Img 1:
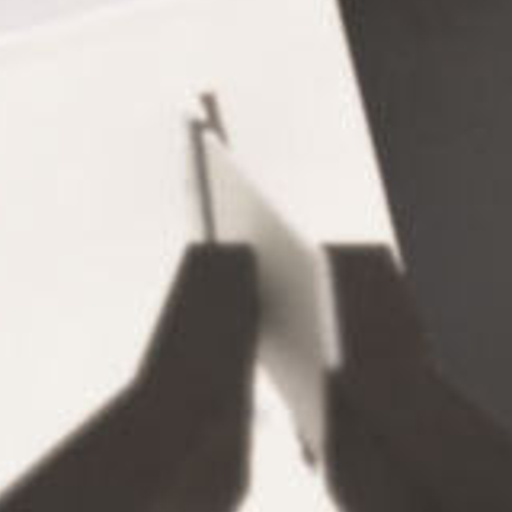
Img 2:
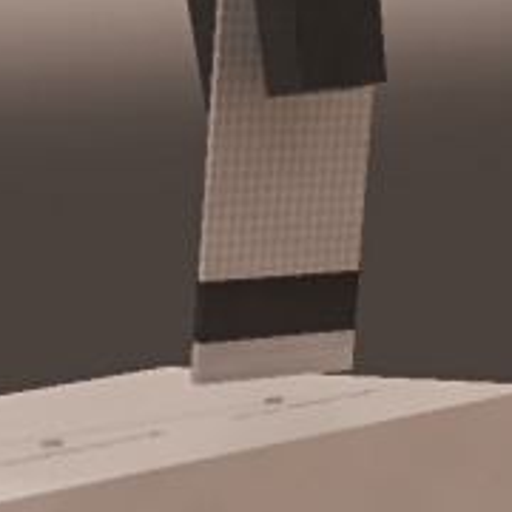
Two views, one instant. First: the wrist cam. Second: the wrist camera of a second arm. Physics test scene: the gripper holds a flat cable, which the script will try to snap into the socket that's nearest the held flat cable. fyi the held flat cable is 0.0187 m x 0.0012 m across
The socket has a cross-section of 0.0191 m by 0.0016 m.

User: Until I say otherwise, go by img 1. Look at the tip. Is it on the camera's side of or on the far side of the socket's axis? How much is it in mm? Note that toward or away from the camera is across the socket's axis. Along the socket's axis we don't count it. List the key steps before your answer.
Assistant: Img 1: tip at [199, 197], socket at [230, 177]
Img 2: tip at [272, 376], socket at [303, 404]
Let g be the gap along the axis, d the offset away from img 1's camera, and s the offset to the right in img 1
s ≈ -3.4 mm
In img 1 it looks 1.6 mm out along the axis: 0.31 g + 0.95 d + 0.04 s = 1.6
In img 2 it looks 2.9 mm out along the axis: 0.99 g - 0.08 d - 0.1 s = 2.9
Solving: g = 2.7 mm, d = 1.0 mm
=> far side, 1.0 mm
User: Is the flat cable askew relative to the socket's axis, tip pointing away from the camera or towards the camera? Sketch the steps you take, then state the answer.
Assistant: Tip at [199, 197]
30 mm back along its center line: [266, 288]
If it were straight, that would be at [206, 311]
The difference has a component of 14.6 px towards the camera
At about 11.03 px/mm, that's 14.6 / 11.03 = 1.3 mm
Its rear end leans asin(1.3 / 30) = 2° that way, so its tip points away from the camera
=> away
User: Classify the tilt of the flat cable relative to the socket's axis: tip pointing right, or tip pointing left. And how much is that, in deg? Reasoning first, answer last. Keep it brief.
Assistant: Tip at [199, 197]
30 mm back along its center line: [266, 288]
If it were straight, that would be at [206, 311]
The difference has a component of 62.3 px right
At about 11.92 px/mm, that's 62.3 / 11.92 = 5.2 mm
Its rear end leans asin(5.2 / 30) = 10° that way, so its tip points left
=> left, 10°
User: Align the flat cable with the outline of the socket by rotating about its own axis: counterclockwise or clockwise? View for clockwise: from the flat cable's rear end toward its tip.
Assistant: counterclockwise
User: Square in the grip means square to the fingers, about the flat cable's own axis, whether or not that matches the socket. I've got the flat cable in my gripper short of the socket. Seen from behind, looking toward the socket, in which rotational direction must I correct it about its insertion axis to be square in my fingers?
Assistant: Clockwise
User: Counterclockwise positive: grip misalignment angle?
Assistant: +7°
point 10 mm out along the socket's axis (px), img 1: [234, 208]
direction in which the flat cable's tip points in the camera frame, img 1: [-0.25, -0.21, 0.95]
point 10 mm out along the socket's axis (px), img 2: [296, 300]
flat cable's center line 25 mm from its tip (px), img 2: [292, 118]
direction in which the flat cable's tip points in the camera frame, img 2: [-0.08, 0.97, 0.23]
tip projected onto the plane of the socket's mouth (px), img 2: [274, 403]
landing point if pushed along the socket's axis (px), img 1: [198, 189]
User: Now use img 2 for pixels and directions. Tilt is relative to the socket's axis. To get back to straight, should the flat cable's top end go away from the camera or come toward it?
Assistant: Away
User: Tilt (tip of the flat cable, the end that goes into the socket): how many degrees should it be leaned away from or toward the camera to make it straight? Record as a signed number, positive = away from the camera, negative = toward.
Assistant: -7°
